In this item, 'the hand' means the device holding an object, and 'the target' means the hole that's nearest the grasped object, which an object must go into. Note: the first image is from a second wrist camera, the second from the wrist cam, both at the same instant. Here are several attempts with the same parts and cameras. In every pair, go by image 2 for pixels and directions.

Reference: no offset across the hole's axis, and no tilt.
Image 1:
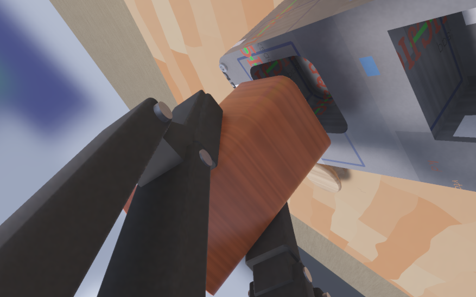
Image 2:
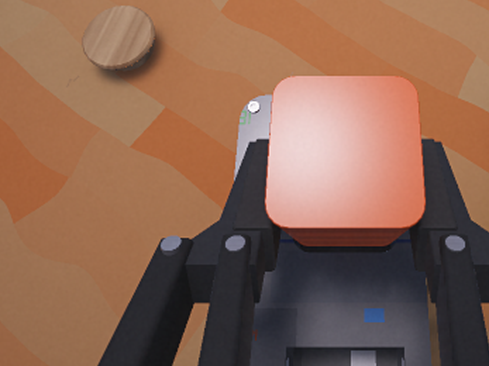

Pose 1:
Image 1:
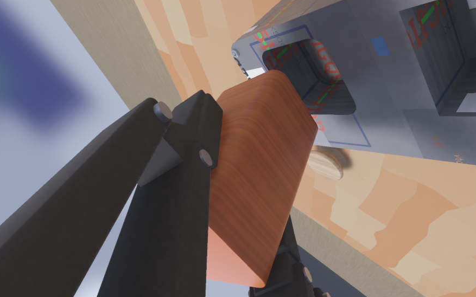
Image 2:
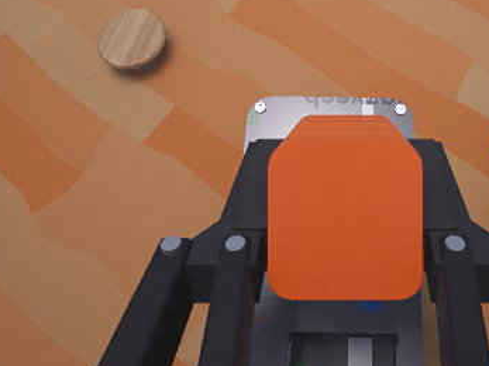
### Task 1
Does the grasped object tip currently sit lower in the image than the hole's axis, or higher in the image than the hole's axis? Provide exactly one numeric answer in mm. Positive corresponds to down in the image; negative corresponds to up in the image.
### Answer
-7.6
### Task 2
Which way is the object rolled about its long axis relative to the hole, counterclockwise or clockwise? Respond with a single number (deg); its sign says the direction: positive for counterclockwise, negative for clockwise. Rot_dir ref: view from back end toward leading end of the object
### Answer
1
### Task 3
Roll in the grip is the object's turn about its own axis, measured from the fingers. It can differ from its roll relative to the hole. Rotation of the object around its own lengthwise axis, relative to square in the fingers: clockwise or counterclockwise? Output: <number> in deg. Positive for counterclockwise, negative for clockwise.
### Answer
0
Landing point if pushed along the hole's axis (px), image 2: (345, 174)
